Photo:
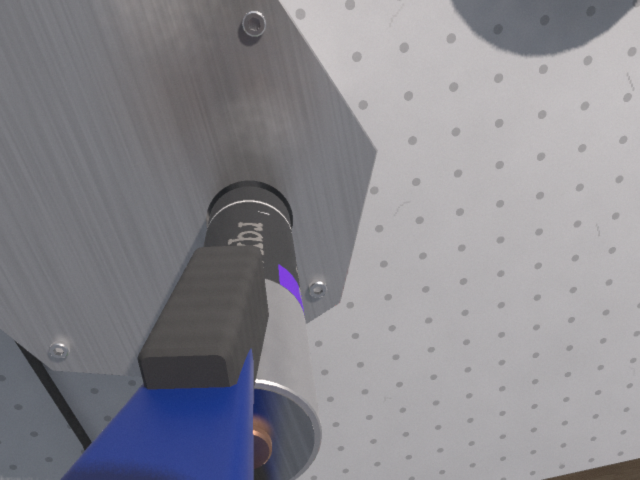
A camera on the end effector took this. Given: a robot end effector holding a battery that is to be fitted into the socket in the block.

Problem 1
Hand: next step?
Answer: It's lined up and straight, so guide it straight in.
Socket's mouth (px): (250, 221)
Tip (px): (250, 224)
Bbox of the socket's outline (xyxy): [206, 180, 292, 258]
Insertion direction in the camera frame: [-0.12, -0.44, 0.89]
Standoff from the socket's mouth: 2.2 mm
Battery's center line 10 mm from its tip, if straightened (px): (249, 243)
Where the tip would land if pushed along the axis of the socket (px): (250, 220)
